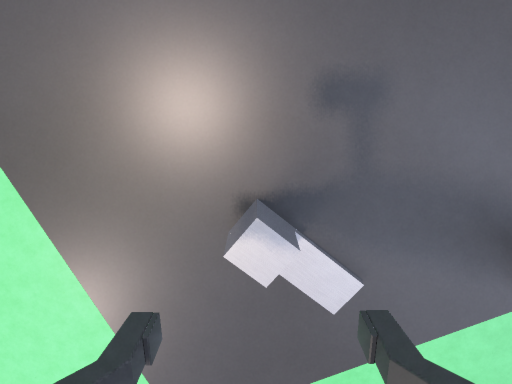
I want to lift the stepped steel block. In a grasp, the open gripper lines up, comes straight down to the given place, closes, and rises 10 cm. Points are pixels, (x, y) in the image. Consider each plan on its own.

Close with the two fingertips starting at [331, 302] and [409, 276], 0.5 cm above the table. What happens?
A finger hits the stepped steel block on the way in.

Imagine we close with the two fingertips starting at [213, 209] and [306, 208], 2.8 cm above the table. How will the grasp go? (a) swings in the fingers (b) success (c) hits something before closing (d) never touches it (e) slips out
e
